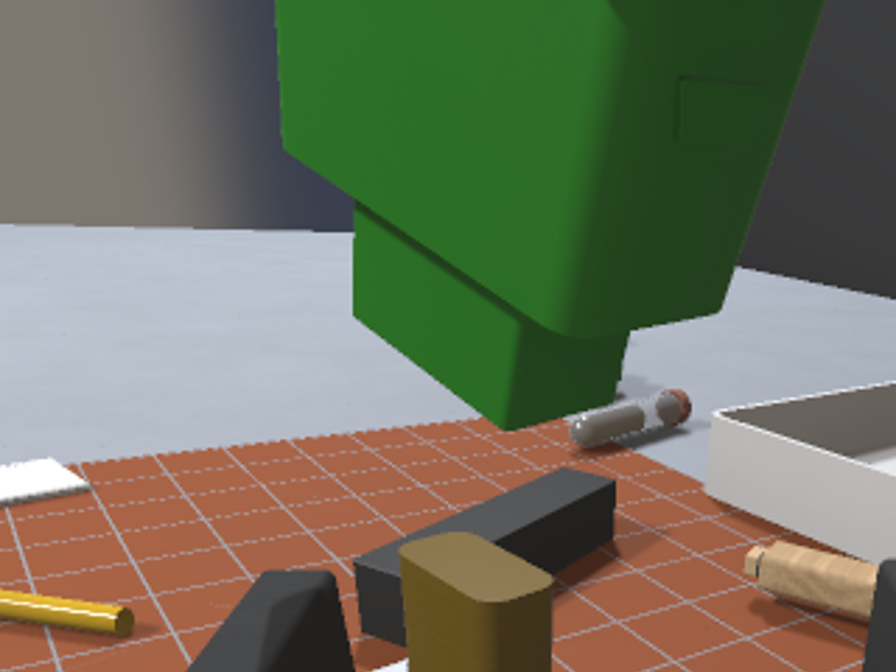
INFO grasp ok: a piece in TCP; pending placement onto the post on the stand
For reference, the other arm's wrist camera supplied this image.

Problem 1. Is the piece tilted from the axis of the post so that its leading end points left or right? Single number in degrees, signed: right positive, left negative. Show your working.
Leading end at (483, 359)
30 mm back along its center line: (518, 81)
If it were straight, that would be at (474, 68)
The difference has a component of 42.0 px right
At about 9.74 px/mm, that's 42.0 / 9.74 = 4.3 mm
Its back end leans asin(4.3 / 30) = 8° that way, so its leading end points left
Final answer: -8
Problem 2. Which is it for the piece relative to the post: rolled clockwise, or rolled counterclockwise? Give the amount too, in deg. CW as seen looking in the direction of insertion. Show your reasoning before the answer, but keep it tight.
Across its leading end, its midline runs from (422, 371) to (537, 348)
Matched to the post, that would run from (418, 368) to (541, 351)
So it's rolled about 5° counterclockwise
Final answer: Counterclockwise, 5°
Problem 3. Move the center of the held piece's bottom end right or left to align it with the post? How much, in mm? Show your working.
Leading end at (483, 359), post at (474, 564)
Gap along the axis ≈ 29.7 mm
Pushed straight on, it lands at (489, 576)
Its miss has a component of 14.9 px right
Scale that way ≈ 7.02 px/mm
Offset = 14.9 / 7.02 = 2.1 mm
Final answer: Left, 2.1 mm
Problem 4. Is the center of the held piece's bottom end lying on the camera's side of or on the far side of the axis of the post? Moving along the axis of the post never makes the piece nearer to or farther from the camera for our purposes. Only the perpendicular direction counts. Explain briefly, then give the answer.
Leading end at (483, 359), post at (474, 564)
Gap along the axis ≈ 29.7 mm
Pushed straight on, it lands at (489, 576)
Its miss has a component of 12.0 px towards the camera
Scale that way ≈ 2.86 px/mm
Offset = 12.0 / 2.86 = 4.2 mm
Final answer: Camera's side
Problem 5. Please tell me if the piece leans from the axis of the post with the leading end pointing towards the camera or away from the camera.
Away
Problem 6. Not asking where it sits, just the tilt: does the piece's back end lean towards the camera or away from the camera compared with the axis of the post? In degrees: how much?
Towards, 15°
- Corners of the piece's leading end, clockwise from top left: (347, 314), (465, 298), (617, 404), (505, 435)
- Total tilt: 17°
